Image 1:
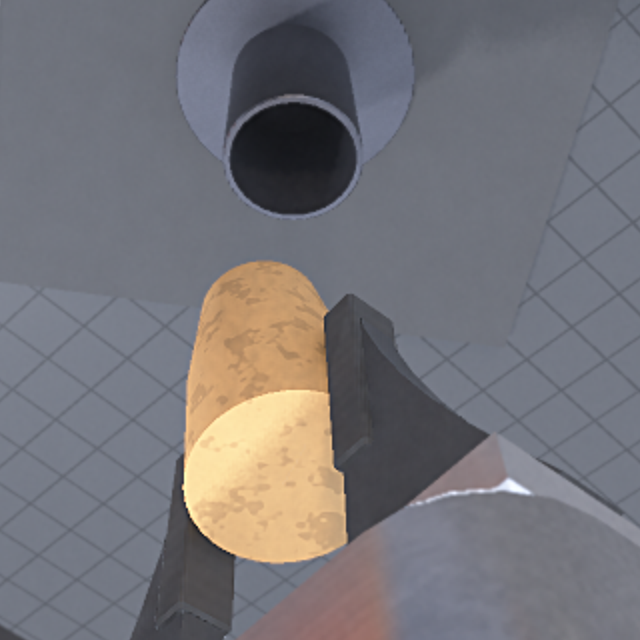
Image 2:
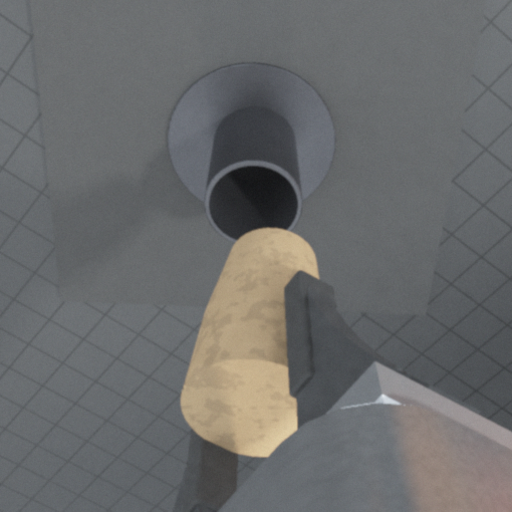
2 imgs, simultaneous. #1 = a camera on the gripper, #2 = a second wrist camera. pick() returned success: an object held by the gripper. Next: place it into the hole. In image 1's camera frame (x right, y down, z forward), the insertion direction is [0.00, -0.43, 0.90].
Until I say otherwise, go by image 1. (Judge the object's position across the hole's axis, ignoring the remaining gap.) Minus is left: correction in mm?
6 mm
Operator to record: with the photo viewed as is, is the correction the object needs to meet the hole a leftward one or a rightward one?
Rightward
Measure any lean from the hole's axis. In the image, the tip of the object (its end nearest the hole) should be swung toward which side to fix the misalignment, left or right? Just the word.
right
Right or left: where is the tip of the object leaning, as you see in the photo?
left
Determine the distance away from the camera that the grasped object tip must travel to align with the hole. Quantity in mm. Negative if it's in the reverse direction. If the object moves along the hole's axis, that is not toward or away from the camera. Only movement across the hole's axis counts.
-8
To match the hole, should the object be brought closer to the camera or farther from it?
Closer
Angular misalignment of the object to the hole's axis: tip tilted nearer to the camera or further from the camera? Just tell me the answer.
further
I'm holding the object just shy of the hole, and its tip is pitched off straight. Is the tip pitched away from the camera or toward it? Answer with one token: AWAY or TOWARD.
AWAY
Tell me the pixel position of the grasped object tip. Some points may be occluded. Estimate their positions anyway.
[261, 314]
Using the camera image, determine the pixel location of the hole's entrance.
[293, 160]
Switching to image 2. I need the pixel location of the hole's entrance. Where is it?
[253, 205]
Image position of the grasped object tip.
[272, 262]
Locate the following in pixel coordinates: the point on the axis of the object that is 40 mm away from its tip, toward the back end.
[255, 401]
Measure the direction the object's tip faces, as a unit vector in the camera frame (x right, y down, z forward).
[0.10, -0.52, 0.85]
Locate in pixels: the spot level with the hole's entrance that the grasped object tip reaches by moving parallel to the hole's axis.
[270, 180]
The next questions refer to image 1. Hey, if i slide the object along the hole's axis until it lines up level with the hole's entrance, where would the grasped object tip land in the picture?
[264, 193]
